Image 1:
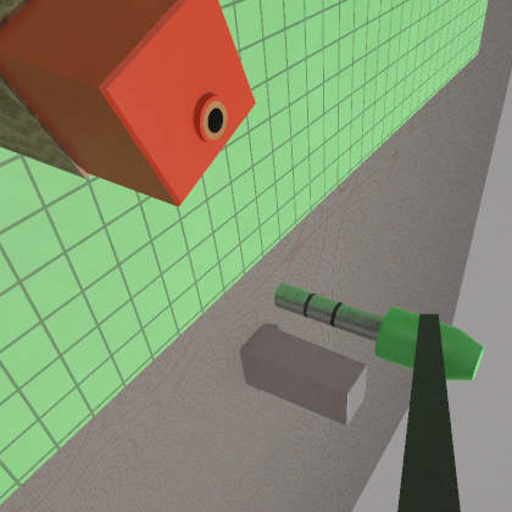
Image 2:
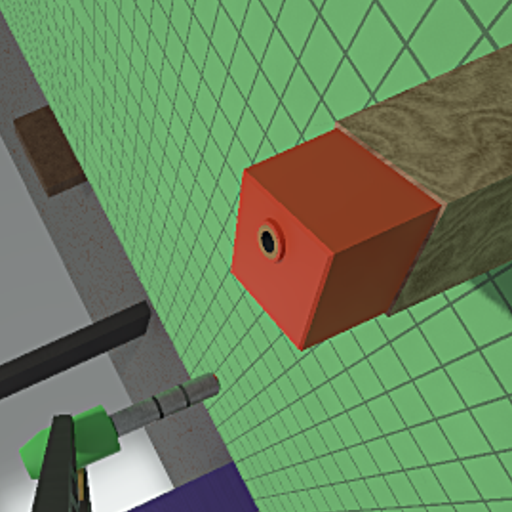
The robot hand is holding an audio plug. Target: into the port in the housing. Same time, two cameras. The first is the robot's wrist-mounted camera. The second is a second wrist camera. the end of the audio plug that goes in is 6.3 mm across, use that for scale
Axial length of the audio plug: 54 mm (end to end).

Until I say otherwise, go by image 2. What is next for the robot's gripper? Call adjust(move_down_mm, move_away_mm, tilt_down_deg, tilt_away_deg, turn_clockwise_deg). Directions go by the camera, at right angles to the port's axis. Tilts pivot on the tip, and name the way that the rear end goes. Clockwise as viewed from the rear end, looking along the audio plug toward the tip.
adjust(-29.8, 28.2, 1, -2, 0)
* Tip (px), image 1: (277, 294)
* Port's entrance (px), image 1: (215, 120)
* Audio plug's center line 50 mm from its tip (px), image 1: (462, 358)
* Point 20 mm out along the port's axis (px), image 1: (276, 141)
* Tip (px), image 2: (216, 381)
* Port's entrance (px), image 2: (267, 242)
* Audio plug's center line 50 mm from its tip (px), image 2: (39, 458)
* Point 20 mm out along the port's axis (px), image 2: (209, 268)
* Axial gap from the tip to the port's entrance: 41.7 mm
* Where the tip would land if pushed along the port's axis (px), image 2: (359, 316)
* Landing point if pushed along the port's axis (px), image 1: (141, 241)
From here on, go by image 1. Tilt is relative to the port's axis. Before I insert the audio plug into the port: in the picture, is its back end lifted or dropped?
Lifted
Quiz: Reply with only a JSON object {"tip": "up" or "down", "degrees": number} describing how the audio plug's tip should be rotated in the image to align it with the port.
{"tip": "up", "degrees": 1.8}
